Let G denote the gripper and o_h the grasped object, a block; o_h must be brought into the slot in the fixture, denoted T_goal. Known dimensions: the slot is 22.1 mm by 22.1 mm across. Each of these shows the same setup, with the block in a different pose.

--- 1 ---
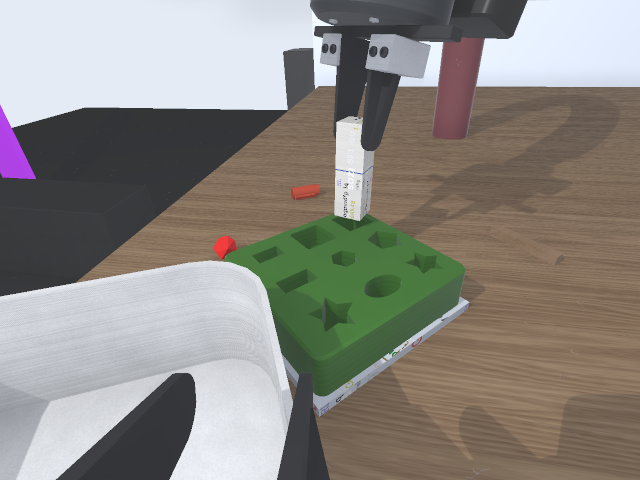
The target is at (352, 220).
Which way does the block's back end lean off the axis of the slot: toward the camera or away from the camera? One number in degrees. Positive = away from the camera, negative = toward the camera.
1

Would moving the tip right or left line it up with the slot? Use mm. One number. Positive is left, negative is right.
0.0

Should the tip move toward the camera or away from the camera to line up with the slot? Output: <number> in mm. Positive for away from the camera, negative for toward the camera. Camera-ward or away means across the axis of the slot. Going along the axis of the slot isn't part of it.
0.0

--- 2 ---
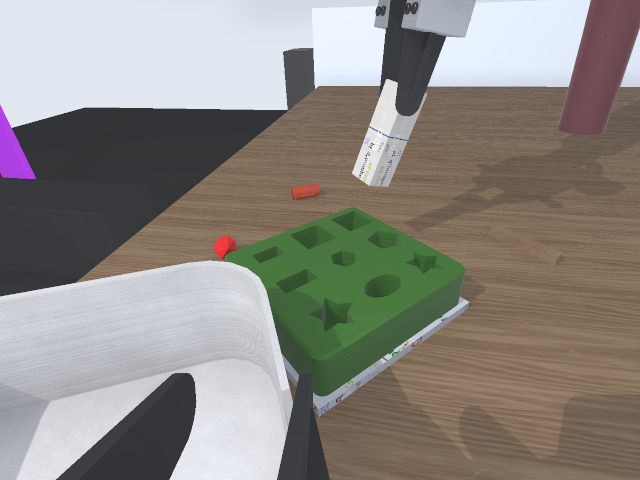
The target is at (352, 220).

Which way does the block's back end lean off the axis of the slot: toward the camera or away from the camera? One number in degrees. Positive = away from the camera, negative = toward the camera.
6

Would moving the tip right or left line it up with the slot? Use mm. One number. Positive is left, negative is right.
11.9

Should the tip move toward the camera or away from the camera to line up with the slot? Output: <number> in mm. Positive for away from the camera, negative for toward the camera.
-9.0

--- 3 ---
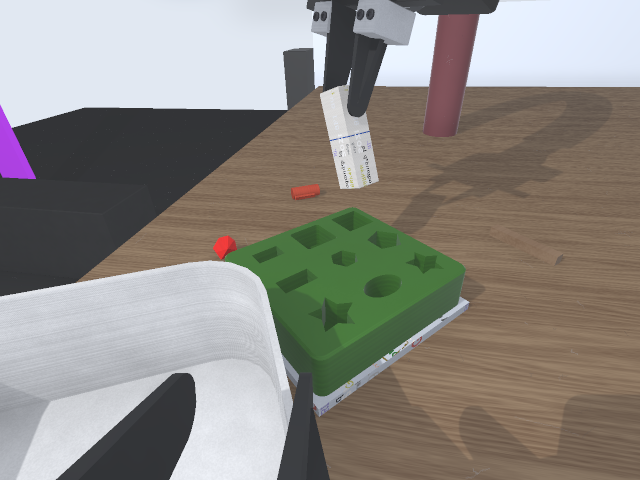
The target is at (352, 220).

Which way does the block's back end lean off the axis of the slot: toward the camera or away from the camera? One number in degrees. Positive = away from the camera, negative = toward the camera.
15

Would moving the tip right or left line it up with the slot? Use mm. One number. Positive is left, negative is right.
4.7

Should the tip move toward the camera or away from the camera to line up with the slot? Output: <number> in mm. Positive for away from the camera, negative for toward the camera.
-4.7
